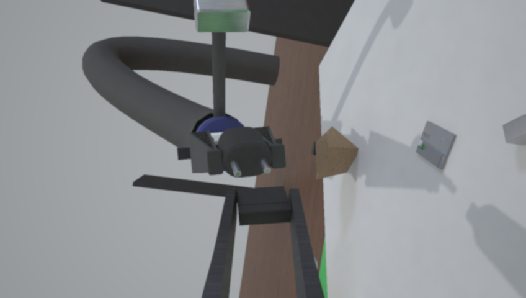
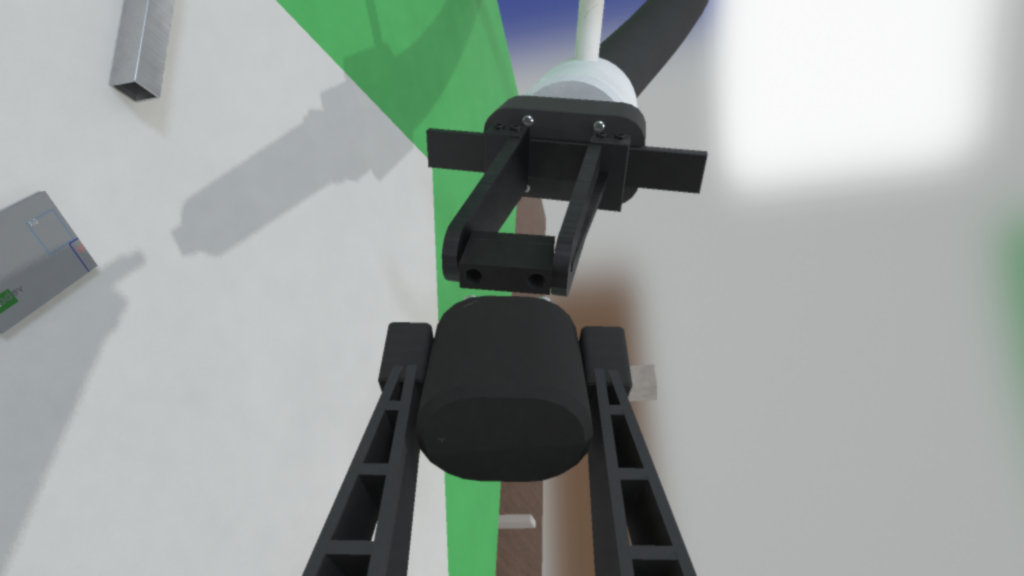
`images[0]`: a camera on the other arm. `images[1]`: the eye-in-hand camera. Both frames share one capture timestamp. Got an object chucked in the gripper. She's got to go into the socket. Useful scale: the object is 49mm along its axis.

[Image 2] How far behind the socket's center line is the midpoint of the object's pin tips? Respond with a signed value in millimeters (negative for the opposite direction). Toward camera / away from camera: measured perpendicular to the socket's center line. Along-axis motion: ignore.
-4.5

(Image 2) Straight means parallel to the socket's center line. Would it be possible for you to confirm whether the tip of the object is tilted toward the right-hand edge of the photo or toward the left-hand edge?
It is tilted toward the left-hand edge.
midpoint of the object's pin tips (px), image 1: (252, 172)
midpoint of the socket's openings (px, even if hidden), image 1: (260, 193)
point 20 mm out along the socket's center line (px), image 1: (257, 177)
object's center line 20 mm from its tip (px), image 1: (247, 158)
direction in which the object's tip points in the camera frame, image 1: [0.22, 0.41, -0.89]
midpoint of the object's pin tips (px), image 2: (507, 301)
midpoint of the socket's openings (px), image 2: (504, 279)
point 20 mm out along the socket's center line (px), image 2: (495, 316)
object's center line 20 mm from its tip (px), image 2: (506, 347)
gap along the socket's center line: 18.9 mm
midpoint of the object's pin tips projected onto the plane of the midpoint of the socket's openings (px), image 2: (514, 268)
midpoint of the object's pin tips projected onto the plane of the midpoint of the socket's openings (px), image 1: (255, 188)
